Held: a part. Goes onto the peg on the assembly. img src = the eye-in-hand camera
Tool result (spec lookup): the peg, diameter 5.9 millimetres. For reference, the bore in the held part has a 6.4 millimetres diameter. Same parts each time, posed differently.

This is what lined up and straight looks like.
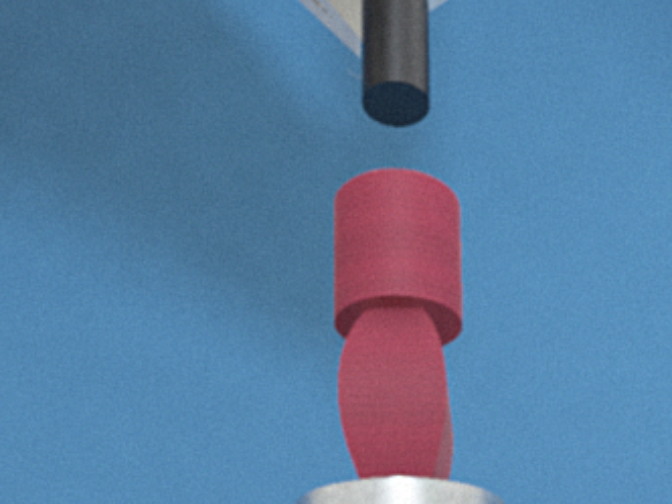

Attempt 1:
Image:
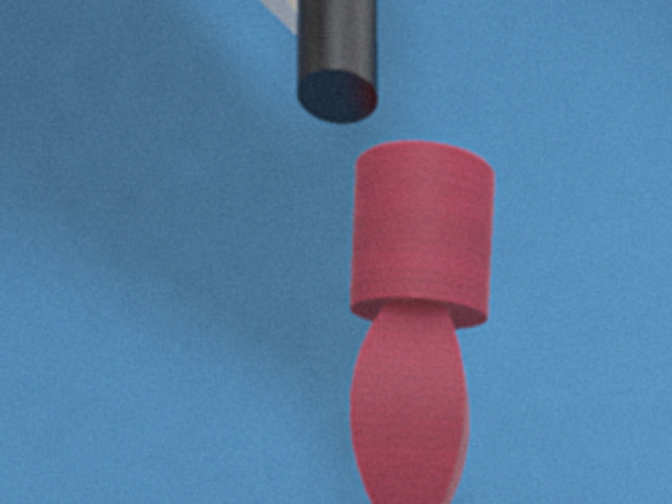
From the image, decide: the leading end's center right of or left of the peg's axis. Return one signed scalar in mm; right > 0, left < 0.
+6.5
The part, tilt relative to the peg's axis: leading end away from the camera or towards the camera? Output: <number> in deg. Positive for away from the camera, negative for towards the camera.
-14.2
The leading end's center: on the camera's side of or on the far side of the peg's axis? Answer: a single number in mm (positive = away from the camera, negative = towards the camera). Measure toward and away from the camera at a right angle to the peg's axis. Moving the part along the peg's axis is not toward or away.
+3.0

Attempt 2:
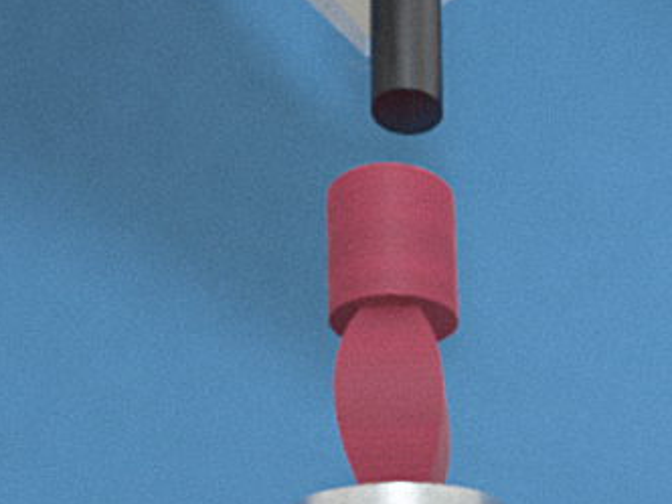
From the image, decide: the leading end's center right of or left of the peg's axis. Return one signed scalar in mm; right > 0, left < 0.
-1.4
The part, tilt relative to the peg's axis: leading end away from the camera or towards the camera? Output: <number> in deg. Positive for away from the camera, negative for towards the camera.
-1.1
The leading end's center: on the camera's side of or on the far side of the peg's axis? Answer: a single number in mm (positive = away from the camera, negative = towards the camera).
+3.4

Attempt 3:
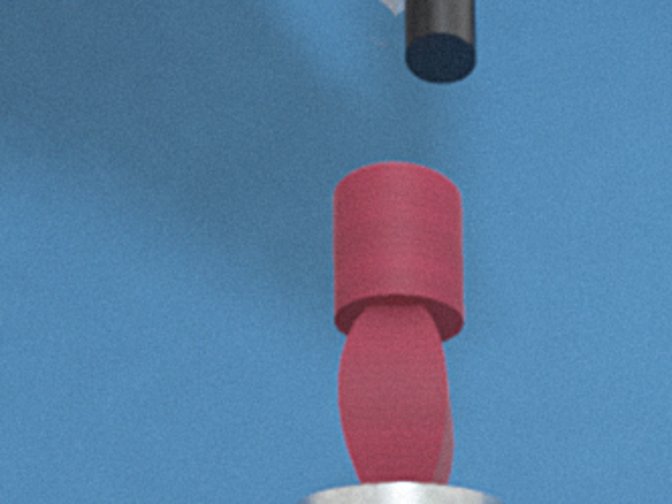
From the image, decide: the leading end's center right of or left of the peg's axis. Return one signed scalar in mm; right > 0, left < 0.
-3.7
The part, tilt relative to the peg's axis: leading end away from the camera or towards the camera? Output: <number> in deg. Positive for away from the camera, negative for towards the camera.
-1.6
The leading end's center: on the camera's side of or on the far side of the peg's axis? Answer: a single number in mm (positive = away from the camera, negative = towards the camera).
+3.6

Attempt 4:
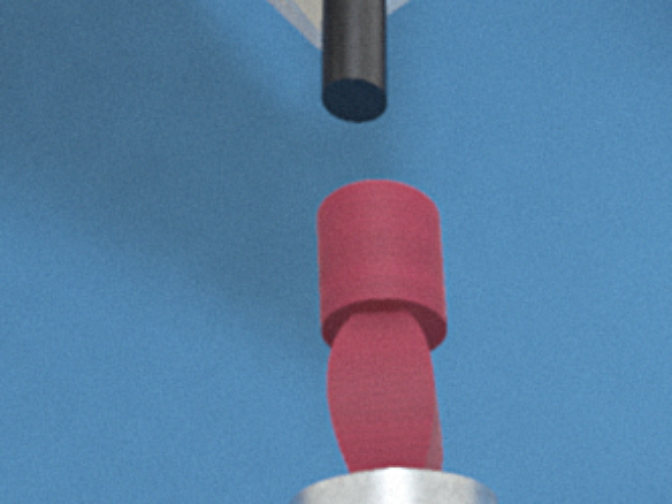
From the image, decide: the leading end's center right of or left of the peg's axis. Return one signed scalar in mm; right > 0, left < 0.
+2.0
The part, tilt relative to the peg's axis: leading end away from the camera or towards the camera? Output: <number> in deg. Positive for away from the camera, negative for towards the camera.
+3.8
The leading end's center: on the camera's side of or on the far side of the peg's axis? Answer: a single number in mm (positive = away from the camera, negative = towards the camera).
-0.6

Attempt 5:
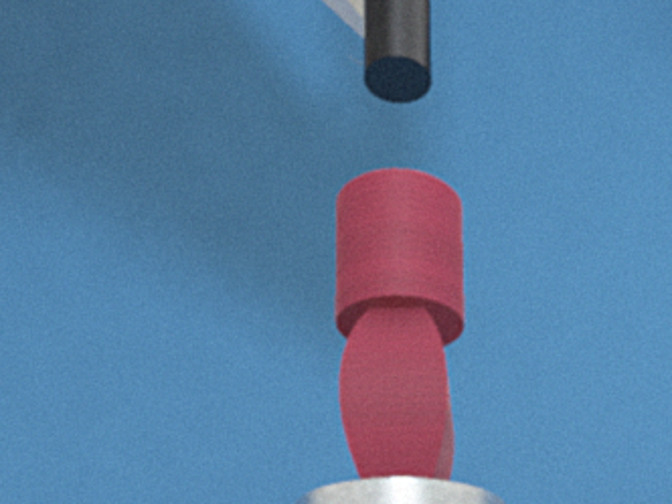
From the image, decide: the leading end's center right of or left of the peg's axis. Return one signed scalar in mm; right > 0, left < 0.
0.0
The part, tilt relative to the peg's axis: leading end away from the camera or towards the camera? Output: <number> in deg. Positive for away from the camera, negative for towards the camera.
0.0
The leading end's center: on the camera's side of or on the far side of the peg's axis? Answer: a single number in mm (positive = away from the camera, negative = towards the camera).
0.0

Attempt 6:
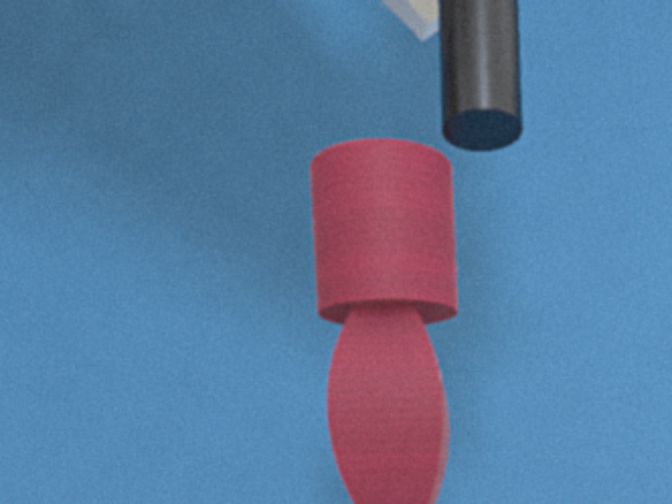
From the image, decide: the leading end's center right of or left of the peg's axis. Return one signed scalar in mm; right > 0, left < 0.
-7.5
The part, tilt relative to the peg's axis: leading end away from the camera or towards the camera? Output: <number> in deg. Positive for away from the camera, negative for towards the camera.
-8.5
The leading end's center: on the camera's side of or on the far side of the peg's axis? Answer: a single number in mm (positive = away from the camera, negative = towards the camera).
+3.0

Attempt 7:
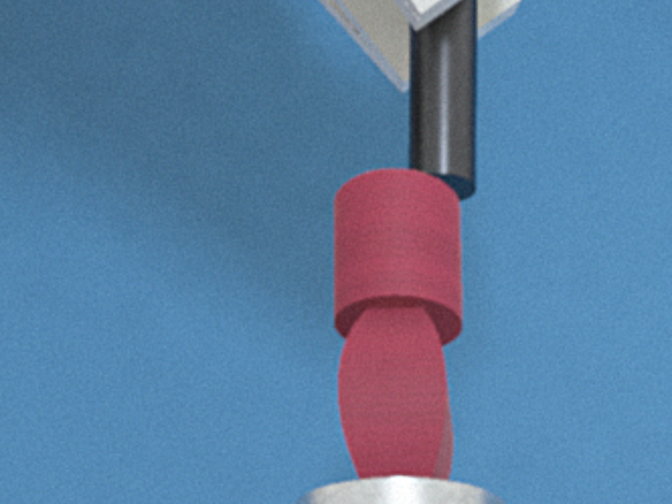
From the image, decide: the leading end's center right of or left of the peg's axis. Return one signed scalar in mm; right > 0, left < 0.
-3.8
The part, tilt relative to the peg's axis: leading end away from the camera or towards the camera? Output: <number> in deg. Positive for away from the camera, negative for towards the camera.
+9.4
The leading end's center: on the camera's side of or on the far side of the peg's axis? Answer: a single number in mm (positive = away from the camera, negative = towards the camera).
-1.3
